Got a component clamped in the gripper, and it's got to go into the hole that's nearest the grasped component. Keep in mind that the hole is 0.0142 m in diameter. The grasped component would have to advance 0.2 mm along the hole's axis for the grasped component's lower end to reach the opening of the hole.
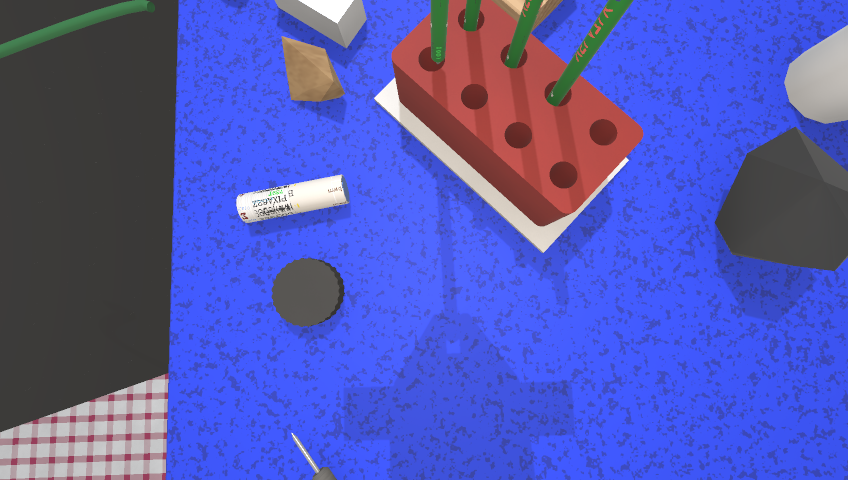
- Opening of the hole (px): (431, 59)
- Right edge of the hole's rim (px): (445, 59)
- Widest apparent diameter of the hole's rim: 27 px
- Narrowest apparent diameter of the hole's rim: 25 px
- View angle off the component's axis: 26.5°
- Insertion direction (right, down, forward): [0.02, 0.11, 0.99]
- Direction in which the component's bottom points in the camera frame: [0.02, 0.02, 1.00]
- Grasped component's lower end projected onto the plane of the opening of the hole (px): (437, 64)

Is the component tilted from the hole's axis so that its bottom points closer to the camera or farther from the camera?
Farther

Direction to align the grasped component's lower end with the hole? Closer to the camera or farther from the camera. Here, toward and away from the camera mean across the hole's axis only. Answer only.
Farther

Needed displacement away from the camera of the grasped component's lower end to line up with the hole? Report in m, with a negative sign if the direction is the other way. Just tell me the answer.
0.0028

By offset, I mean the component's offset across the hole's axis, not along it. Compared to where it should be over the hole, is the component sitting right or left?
right

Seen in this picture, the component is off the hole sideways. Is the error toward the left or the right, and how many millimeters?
Toward the right, 3.3 mm
